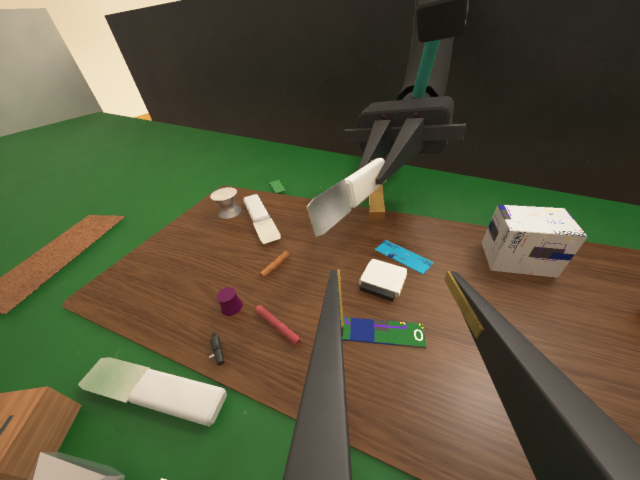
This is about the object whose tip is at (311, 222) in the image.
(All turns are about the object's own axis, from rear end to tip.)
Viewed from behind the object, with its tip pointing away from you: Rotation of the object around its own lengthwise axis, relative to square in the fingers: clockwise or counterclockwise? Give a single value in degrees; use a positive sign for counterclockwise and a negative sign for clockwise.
-9.4
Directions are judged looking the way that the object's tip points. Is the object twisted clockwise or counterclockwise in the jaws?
Clockwise
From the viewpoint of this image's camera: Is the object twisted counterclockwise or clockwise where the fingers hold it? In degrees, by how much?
Counterclockwise, 9.4°
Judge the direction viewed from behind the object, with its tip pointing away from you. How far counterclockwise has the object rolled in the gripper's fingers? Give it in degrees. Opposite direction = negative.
-9.4
